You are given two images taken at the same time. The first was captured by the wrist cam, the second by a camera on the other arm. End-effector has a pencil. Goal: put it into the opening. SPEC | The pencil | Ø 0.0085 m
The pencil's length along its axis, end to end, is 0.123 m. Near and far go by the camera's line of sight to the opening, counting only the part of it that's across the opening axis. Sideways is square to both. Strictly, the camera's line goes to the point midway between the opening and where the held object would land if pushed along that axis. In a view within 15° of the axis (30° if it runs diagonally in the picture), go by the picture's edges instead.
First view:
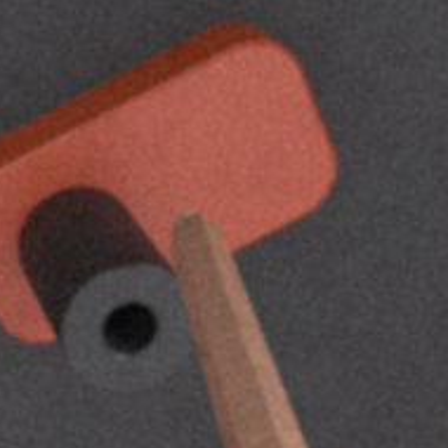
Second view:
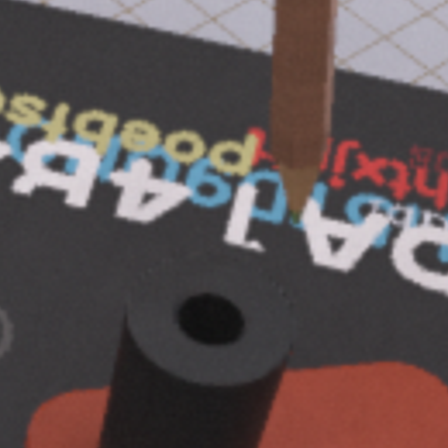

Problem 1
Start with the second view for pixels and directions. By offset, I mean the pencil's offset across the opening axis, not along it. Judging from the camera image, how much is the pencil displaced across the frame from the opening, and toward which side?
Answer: 7.9 mm toward the right

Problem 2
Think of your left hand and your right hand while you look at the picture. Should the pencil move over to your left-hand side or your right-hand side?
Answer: It should move over to the left-hand side.

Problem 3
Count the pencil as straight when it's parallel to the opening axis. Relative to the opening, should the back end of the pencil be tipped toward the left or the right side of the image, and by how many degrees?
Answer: Toward the right side, 10 degrees

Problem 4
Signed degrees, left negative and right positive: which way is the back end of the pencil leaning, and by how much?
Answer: -10°

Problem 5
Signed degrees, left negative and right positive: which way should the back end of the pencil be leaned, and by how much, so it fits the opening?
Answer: +10°

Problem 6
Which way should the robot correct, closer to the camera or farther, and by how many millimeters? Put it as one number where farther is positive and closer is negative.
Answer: -21.4 mm

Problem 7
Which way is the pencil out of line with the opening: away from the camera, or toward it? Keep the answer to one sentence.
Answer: It is out of line away from the camera.
